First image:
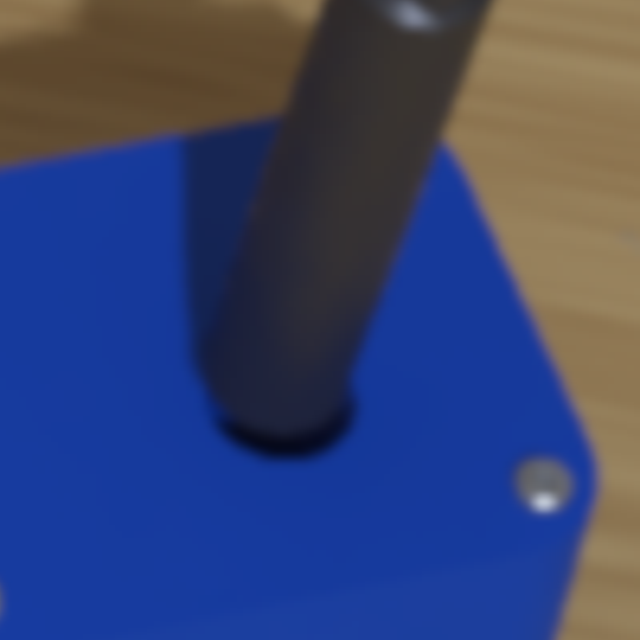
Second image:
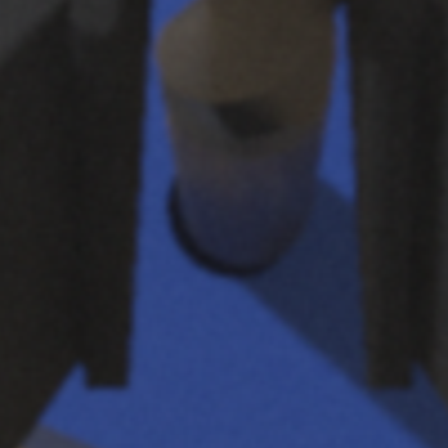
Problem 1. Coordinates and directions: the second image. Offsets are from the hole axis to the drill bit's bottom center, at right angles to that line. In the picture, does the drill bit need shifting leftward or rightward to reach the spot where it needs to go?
It needs shifting leftward.
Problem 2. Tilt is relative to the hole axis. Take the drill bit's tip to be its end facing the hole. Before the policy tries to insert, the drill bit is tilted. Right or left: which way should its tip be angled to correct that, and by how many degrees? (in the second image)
Left, 5 degrees
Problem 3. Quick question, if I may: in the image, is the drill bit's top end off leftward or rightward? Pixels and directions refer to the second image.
It is off 5° leftward.
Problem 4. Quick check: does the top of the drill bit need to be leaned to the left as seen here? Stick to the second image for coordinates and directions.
No.
